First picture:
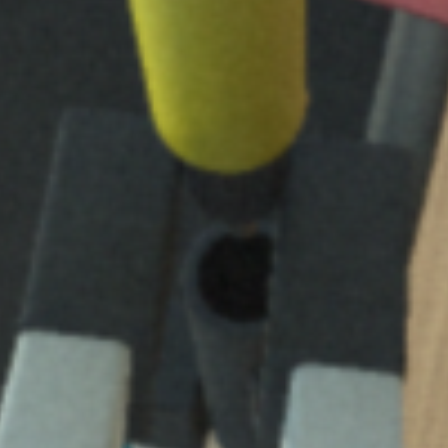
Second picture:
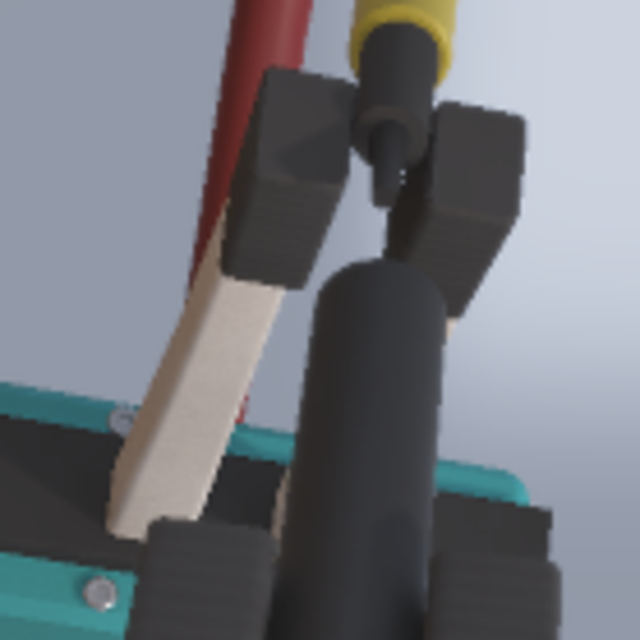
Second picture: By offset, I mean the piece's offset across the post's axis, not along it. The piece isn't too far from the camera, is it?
No, it isn't.
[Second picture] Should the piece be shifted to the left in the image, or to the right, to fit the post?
It should be shifted to the left.
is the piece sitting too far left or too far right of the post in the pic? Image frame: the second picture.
too far right
